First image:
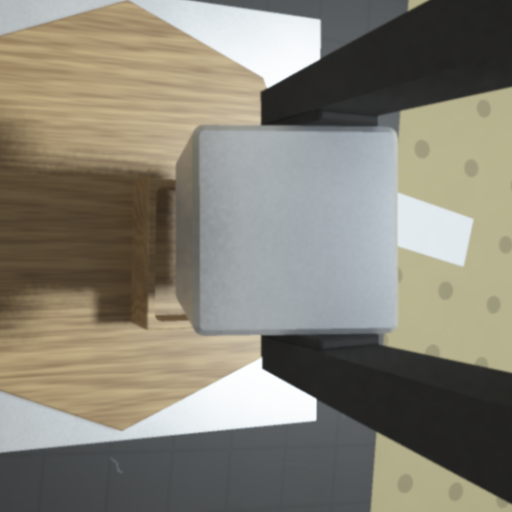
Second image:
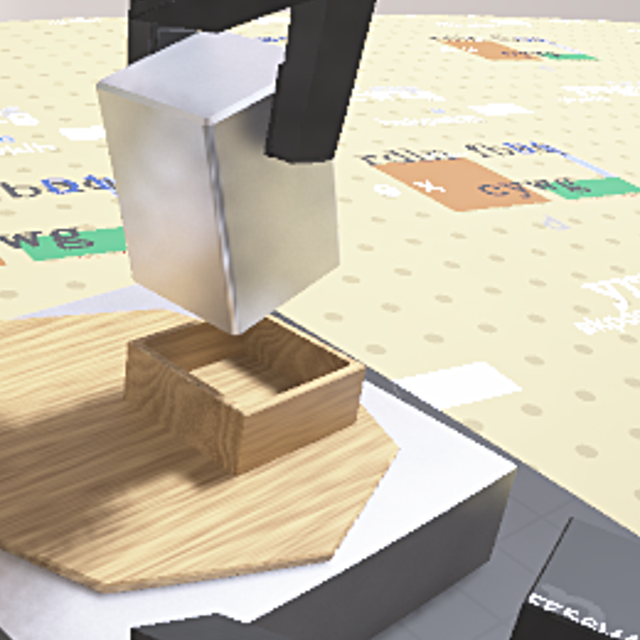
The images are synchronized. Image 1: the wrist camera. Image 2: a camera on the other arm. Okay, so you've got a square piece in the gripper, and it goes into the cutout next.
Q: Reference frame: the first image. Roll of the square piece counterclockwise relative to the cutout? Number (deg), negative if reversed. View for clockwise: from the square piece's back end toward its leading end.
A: 1

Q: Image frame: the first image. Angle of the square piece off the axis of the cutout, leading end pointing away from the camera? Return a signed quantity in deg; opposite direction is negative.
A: 16

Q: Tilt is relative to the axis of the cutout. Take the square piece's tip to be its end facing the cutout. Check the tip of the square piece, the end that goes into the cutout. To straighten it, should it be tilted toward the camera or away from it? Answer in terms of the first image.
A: Toward the camera

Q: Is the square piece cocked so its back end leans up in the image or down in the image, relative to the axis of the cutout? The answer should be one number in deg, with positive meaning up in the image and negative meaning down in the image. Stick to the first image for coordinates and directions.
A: -1

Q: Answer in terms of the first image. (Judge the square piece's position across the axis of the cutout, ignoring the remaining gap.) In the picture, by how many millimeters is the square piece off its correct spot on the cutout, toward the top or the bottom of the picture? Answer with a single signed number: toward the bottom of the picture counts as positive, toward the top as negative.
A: -7.1 mm
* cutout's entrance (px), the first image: (217, 254)
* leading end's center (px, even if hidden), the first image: (246, 230)
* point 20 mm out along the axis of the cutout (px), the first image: (247, 256)
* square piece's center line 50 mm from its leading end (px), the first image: (290, 230)
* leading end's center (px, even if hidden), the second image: (236, 274)
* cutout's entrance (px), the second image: (247, 353)
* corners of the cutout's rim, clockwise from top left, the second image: (140, 342), (248, 307), (353, 364), (245, 407)
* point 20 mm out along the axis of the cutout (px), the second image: (256, 280)
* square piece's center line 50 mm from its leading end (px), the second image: (212, 92)
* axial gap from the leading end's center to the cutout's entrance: 18.8 mm
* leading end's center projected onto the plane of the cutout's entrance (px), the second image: (229, 341)
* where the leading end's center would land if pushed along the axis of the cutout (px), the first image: (219, 230)
